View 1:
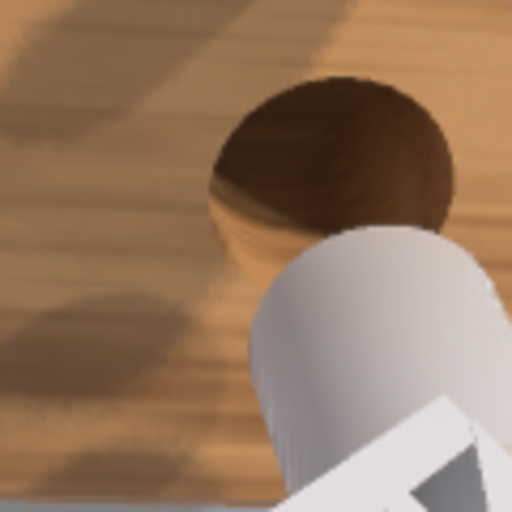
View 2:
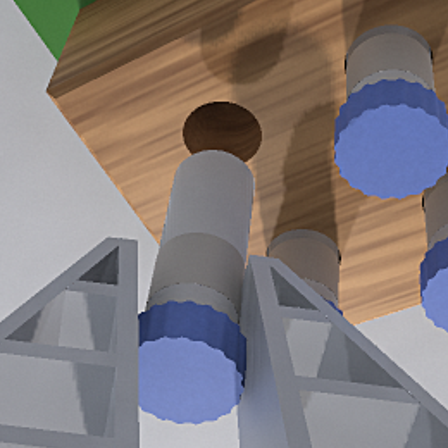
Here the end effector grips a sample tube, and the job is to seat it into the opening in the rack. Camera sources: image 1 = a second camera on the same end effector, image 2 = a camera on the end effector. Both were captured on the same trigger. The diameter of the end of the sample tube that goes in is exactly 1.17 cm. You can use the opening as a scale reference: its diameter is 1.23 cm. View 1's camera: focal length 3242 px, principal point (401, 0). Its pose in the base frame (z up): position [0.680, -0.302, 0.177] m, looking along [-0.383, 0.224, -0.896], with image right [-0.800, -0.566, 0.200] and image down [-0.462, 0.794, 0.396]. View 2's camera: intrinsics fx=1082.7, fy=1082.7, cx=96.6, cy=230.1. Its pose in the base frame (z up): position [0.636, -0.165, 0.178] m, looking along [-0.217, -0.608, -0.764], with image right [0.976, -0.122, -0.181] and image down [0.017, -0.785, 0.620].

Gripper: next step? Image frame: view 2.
Move the sample tube 0.8 mm away from the camera. Then push it straight in.
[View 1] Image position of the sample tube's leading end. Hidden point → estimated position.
(371, 329)
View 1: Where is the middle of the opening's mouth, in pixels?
(332, 190)
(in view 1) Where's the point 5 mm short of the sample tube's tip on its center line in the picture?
(393, 384)
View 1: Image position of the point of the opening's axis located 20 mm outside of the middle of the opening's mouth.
(415, 396)
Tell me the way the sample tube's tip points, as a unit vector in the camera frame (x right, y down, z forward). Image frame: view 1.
[-0.20, -0.40, 0.90]
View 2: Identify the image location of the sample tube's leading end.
(214, 180)
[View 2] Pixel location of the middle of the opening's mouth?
(222, 135)
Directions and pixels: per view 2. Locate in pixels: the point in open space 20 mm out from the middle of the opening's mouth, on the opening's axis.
(208, 213)
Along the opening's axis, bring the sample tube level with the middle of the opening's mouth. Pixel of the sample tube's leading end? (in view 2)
(223, 131)
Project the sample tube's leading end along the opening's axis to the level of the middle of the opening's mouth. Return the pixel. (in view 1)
(320, 201)
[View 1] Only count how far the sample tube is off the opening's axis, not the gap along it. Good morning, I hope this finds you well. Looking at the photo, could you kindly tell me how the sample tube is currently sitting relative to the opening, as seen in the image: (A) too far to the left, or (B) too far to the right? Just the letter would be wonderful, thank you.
A
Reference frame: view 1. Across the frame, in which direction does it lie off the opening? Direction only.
left
